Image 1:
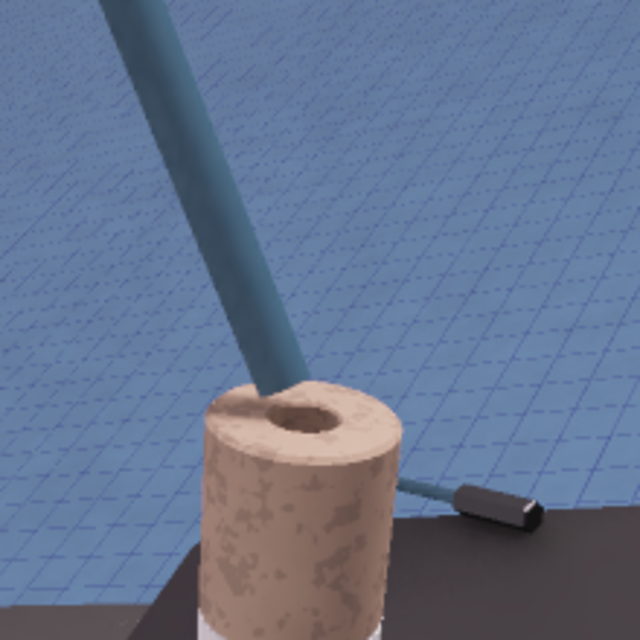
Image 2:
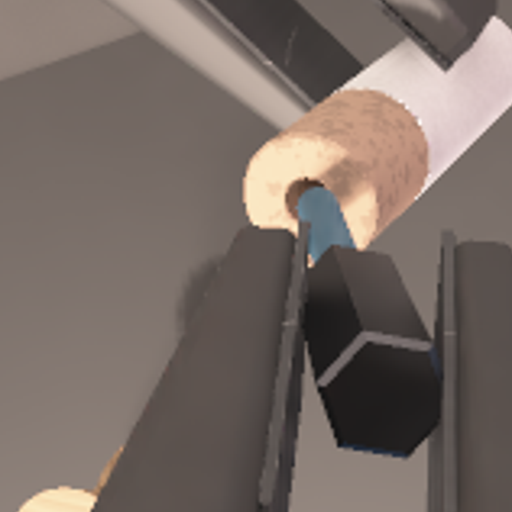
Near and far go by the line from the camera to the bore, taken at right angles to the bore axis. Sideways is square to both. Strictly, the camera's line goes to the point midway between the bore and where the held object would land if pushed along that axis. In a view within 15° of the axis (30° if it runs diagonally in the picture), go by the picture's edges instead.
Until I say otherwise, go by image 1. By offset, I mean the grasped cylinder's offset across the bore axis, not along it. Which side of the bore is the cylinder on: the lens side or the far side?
the far side
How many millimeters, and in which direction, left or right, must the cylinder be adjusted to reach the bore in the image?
2 mm, right
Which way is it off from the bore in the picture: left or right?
Left
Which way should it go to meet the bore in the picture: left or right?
Right
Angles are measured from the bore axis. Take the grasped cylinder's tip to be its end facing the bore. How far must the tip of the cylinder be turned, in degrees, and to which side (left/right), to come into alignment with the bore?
26 degrees, left
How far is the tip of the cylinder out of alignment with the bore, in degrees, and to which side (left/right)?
26 degrees, right
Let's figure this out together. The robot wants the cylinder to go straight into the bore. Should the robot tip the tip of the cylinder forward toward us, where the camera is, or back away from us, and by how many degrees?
Back away from us, 13 degrees.
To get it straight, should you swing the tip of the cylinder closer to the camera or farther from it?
farther
